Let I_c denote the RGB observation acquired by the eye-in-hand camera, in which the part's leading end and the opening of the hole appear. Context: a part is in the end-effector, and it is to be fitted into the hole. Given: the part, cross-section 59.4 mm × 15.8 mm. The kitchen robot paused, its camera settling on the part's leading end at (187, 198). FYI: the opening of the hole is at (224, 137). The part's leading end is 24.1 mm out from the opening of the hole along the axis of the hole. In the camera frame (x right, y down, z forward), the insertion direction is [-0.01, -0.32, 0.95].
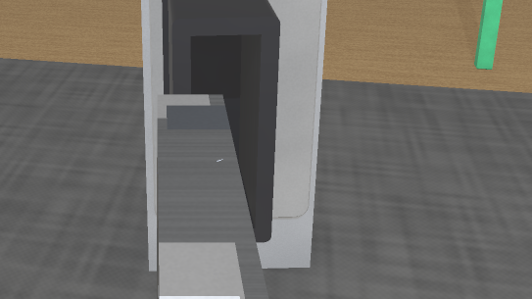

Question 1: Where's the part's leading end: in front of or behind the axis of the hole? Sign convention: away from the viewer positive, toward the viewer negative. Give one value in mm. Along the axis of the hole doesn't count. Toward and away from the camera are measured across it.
2.2
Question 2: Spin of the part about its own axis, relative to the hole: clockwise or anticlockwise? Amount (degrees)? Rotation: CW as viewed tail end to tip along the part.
Clockwise, 1 deg
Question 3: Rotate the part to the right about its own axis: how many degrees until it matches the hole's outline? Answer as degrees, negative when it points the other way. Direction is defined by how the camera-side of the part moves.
-1
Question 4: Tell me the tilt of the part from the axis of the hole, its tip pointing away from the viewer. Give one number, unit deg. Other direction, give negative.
0
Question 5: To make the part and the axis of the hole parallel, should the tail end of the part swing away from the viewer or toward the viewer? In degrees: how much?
0 deg
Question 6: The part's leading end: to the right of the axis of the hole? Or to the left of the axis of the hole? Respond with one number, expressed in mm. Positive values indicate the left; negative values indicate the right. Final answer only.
12.5
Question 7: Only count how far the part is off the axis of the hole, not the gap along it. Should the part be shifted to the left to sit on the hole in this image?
No
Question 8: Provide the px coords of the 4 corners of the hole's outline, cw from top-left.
(190, 36), (261, 34), (255, 228), (191, 230)
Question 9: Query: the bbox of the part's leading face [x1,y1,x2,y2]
[159, 94, 218, 291]
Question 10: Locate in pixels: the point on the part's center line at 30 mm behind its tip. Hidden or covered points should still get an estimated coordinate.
(194, 280)
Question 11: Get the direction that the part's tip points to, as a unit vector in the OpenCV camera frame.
[0.00, -0.32, 0.95]
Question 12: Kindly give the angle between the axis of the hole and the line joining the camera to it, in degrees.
30 deg
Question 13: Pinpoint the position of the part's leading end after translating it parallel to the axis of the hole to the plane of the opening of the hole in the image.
(183, 150)
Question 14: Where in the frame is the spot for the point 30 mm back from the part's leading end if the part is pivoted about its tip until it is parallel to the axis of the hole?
(195, 280)
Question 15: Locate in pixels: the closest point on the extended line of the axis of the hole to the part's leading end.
(234, 184)
